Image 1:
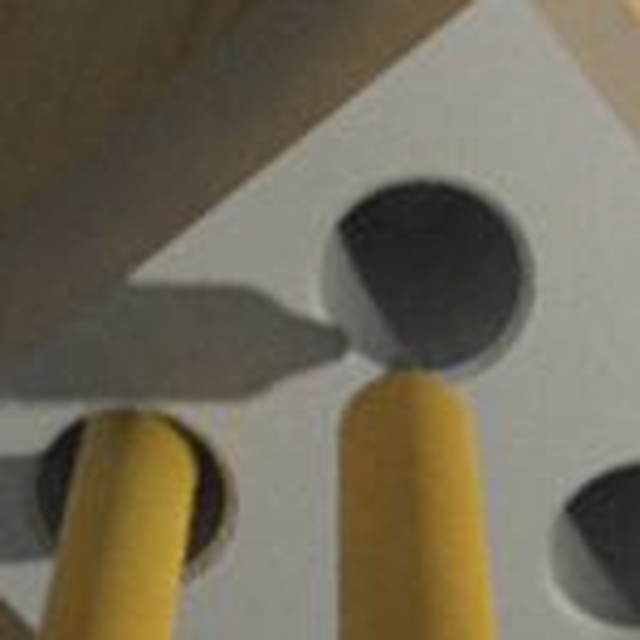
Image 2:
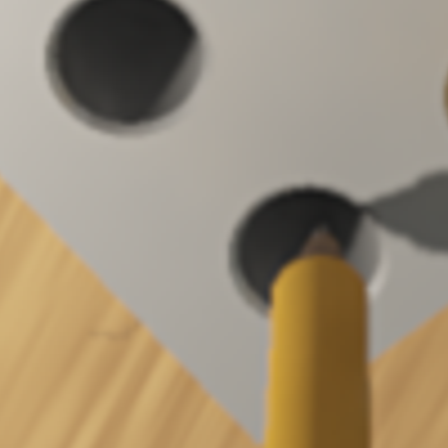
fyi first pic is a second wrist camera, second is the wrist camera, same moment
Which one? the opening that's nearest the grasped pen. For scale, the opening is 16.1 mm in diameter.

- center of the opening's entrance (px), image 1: [420, 284]
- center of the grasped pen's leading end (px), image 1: [401, 361]
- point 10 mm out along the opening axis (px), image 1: [421, 338]
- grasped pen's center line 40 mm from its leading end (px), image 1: [413, 601]
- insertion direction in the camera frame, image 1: [0.02, -0.60, 0.80]
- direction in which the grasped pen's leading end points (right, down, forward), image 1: [0.00, -0.56, 0.83]
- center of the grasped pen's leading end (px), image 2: [322, 229]
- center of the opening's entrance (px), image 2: [309, 256]
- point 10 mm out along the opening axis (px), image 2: [309, 300]
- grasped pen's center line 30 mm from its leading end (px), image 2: [319, 387]
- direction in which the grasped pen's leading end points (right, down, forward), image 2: [-0.02, -0.34, 0.94]
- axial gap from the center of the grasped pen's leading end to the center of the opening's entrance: 3.3 mm
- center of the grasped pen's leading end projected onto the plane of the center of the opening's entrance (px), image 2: [322, 215]
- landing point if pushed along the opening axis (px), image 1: [401, 343]

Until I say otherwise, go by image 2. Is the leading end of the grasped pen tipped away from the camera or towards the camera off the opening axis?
towards

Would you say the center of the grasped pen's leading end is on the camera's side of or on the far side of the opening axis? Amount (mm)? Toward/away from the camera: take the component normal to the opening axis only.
camera's side, 5.0 mm

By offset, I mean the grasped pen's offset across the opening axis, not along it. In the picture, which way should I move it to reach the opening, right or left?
left

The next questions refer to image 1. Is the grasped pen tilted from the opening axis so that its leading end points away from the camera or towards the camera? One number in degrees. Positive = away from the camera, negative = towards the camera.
3

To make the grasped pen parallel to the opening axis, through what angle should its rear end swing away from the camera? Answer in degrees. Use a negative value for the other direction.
3
